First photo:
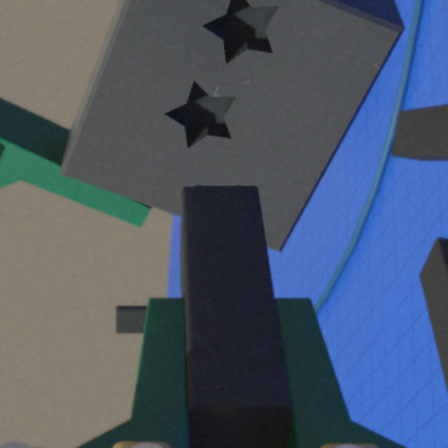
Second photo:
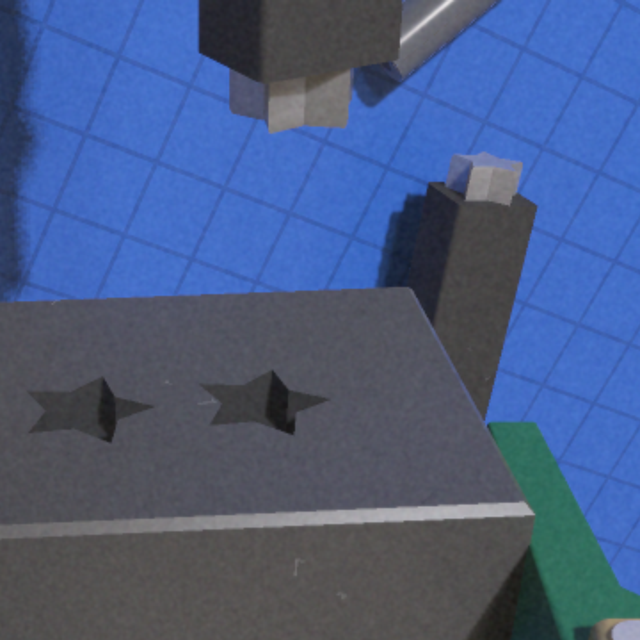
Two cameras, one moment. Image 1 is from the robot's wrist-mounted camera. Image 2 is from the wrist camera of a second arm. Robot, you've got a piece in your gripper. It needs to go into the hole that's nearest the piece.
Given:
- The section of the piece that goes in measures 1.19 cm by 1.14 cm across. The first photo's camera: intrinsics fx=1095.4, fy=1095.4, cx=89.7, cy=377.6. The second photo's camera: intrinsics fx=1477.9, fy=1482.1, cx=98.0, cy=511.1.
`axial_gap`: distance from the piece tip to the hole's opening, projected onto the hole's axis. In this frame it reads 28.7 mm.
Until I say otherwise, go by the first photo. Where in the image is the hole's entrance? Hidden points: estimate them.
x=202, y=116
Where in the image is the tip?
x=216, y=209
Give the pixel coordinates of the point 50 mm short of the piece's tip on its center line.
x=232, y=390
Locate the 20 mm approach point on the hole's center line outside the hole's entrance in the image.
x=202, y=165
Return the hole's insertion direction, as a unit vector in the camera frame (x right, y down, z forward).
[0.08, -0.62, 0.78]
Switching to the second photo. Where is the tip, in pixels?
x=295, y=115
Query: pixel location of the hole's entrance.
x=261, y=402
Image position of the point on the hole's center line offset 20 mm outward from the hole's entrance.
x=270, y=218
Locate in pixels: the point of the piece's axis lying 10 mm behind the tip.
x=298, y=5
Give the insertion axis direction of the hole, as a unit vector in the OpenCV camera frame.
[0.01, 0.83, 0.55]
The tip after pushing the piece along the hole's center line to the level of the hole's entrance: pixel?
x=278, y=383
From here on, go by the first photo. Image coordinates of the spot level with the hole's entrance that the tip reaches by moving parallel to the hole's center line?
x=215, y=133
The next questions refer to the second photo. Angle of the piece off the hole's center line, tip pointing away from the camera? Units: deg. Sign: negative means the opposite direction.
-1
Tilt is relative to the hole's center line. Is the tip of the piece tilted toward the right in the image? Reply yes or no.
yes
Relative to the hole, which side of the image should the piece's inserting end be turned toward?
Left
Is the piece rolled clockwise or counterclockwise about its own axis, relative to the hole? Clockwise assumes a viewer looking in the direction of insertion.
Counterclockwise
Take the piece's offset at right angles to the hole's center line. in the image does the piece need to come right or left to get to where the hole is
left
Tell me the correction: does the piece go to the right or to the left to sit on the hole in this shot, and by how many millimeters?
To the left, 1.7 millimeters
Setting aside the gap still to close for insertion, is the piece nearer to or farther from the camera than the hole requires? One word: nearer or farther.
farther
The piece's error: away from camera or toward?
Away from the camera.
